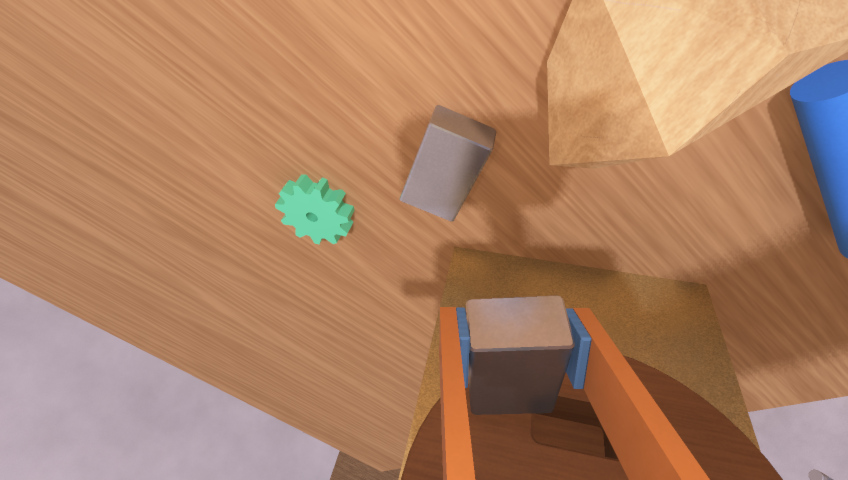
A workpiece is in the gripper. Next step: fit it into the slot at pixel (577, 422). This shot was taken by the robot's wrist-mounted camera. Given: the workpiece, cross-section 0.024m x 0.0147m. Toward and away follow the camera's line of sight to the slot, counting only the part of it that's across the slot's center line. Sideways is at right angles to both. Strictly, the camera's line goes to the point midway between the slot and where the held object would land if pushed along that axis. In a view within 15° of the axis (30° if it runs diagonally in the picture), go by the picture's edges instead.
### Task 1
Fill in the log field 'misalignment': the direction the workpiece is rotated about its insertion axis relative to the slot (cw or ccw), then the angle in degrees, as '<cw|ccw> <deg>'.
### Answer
ccw 11.8
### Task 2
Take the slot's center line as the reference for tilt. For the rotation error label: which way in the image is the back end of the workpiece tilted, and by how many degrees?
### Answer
Left, 3.0°
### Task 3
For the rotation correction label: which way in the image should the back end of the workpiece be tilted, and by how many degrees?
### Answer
Right, 3.0°
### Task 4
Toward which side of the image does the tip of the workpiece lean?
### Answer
Right
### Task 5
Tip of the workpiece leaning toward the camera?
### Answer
No
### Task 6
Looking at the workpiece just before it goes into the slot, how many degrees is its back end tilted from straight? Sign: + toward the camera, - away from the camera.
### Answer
+4.2°
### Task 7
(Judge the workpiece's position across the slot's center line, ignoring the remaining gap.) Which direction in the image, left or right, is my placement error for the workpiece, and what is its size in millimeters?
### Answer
Left, 20.8 mm
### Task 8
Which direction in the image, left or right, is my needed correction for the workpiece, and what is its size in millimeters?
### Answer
Right, 20.8 mm
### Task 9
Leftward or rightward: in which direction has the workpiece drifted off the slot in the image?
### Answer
Leftward
